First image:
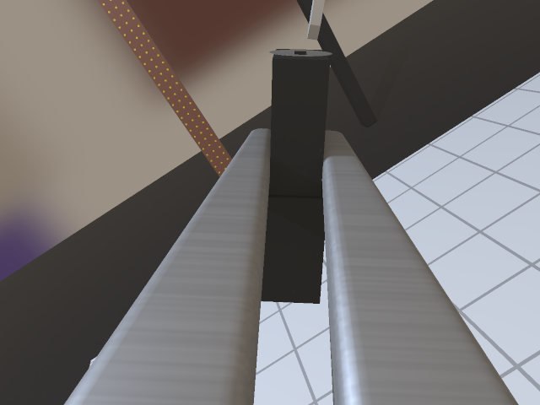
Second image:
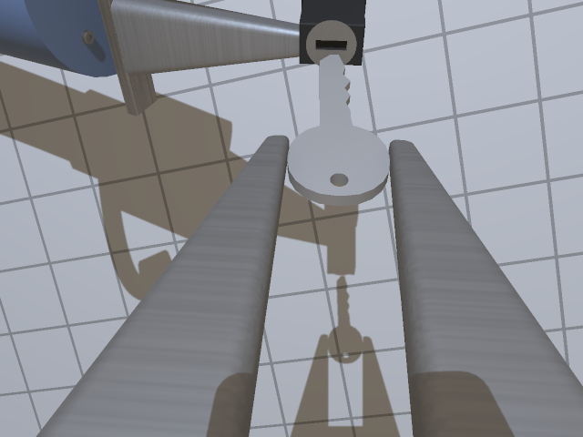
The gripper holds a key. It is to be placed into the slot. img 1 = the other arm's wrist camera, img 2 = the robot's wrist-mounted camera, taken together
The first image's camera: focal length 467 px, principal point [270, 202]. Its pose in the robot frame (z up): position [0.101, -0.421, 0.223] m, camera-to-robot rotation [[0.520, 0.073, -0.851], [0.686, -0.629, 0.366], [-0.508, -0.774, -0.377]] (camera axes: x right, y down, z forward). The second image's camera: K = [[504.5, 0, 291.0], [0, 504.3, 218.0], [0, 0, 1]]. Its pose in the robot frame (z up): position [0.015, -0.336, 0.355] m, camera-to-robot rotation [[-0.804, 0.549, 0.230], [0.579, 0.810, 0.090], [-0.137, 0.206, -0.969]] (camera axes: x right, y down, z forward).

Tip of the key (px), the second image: [334, 58]
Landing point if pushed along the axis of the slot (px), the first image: [311, 52]

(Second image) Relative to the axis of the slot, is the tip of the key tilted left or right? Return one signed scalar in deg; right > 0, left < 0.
-2.7

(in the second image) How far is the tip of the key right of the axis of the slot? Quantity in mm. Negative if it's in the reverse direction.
1.0
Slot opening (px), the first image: [300, 52]
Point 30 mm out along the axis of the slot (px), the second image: [328, 100]
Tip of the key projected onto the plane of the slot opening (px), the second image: [334, 53]
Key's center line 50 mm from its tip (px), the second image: [338, 189]
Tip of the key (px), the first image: [311, 39]

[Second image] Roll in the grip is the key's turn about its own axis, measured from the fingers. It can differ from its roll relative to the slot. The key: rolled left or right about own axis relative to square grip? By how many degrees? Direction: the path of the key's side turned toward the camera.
Right, 0.2°
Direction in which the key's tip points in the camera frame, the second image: [0.03, -0.77, 0.63]

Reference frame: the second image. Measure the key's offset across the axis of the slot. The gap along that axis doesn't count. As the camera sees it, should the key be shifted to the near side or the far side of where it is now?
the near side

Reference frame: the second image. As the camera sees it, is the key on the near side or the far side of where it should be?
the far side
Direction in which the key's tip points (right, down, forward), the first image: [-0.14, 0.93, 0.35]

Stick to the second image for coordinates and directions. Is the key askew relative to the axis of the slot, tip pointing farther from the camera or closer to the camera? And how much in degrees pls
Closer, 6.9°
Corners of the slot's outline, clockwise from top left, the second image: [315, 40], [347, 40], [346, 50], [315, 49]
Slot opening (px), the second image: [331, 45]
